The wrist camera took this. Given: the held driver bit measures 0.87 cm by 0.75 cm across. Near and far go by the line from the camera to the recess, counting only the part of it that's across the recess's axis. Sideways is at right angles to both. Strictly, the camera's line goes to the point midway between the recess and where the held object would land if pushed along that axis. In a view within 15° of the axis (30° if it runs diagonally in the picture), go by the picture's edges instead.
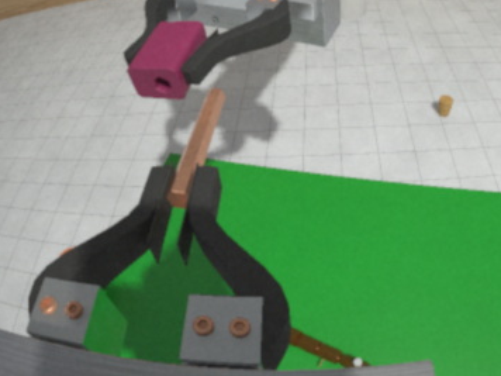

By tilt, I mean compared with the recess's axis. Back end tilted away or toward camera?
toward

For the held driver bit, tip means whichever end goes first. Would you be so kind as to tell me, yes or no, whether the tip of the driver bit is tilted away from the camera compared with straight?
Yes

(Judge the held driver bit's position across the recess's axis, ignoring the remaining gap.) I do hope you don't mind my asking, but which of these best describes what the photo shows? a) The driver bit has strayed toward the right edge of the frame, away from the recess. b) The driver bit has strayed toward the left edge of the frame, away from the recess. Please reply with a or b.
a

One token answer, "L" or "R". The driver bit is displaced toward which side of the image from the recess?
R
